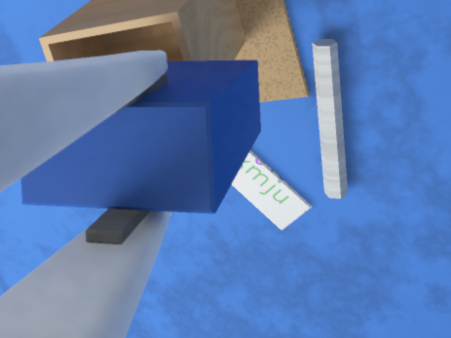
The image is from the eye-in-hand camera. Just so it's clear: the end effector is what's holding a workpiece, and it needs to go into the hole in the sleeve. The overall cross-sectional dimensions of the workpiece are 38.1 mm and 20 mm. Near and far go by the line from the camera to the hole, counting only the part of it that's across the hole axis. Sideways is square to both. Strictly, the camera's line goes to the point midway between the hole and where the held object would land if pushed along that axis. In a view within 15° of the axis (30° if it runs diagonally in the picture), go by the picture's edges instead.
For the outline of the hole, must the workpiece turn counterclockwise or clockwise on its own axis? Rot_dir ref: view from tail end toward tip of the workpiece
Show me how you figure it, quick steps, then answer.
Across its tip, its midline runs from [191, 63] to [194, 127]
Matched to the hole, that would run from [186, 63] to [200, 126]
So it's rolled about 9° clockwise
Final answer: counterclockwise
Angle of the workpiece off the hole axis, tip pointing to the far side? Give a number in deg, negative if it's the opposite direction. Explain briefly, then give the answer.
Tip at [193, 95]
50 mm back along its center line: [145, 130]
If it were straight, that would be at [129, 190]
The difference has a component of 49.6 px to the near side
At about 3.61 px/mm, that's 49.6 / 3.61 = 13.7 mm
Its tail end leans asin(13.7 / 50) = 16° that way, so its tip points to the far side
Final answer: 16
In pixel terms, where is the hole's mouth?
[119, 71]
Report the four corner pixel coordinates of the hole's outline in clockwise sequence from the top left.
[47, 44], [171, 21], [195, 100], [72, 115]
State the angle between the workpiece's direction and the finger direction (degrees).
0
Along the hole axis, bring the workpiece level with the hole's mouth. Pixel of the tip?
[199, 86]
